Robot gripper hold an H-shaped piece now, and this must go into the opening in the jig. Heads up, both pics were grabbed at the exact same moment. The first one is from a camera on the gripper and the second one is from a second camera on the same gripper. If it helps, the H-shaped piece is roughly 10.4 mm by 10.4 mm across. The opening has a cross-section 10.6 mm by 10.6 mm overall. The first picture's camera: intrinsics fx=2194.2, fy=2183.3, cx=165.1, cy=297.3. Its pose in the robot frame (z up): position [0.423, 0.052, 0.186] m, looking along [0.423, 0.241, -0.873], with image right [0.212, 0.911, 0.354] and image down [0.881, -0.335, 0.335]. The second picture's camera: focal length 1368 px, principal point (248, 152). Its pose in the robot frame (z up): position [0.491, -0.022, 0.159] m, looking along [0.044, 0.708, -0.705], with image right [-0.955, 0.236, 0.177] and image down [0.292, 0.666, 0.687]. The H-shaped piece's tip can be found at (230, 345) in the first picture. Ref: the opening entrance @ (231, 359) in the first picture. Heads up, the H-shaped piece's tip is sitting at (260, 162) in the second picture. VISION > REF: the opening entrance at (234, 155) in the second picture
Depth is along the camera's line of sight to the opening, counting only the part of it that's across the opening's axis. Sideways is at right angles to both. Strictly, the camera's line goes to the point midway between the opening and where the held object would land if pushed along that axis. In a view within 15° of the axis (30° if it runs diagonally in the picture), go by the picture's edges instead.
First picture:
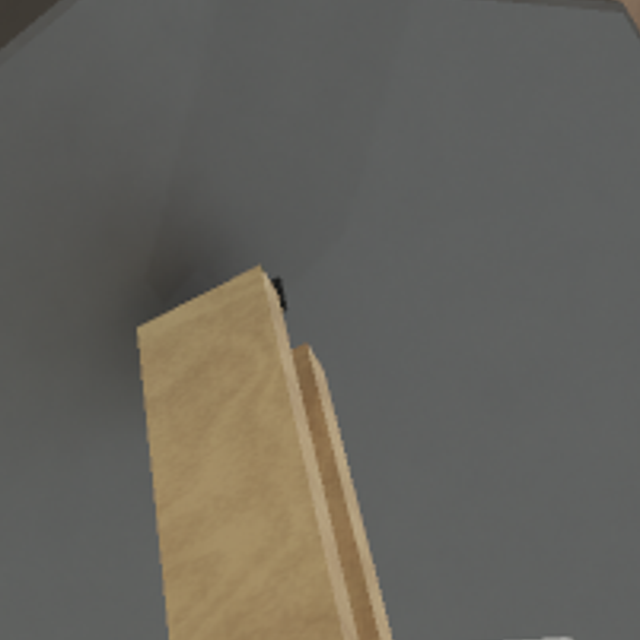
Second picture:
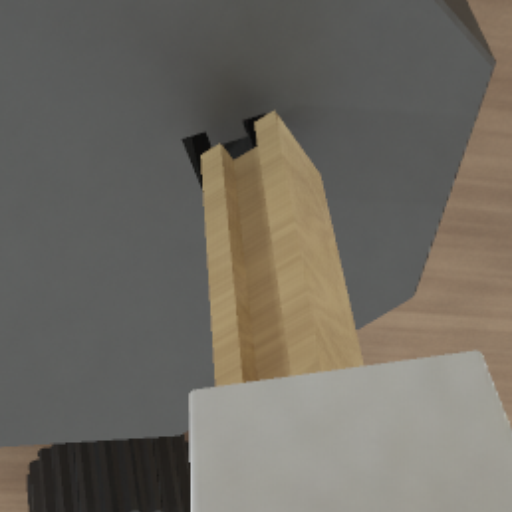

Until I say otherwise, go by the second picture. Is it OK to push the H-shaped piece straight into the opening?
Not yet. Tilt the H-shaped piece's tail end 3° right and 18° farther from the camera, pivoting on its tip. Twist it 17° clockwise, as seen from its tail end. Shift the H-shaped piece 3 mm left and 1 mm farther from the camera. Then slide it straight in.
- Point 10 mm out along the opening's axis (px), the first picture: (283, 408)
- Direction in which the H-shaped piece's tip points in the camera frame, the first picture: [-0.06, -0.45, 0.89]
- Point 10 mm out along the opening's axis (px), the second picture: (249, 214)
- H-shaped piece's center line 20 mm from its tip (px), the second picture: (273, 248)
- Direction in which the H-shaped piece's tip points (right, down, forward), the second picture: [-0.06, -0.45, 0.89]
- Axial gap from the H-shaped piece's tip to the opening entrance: 3 mm
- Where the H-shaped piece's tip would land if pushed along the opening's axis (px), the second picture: (255, 143)
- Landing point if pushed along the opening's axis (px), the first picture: (214, 330)
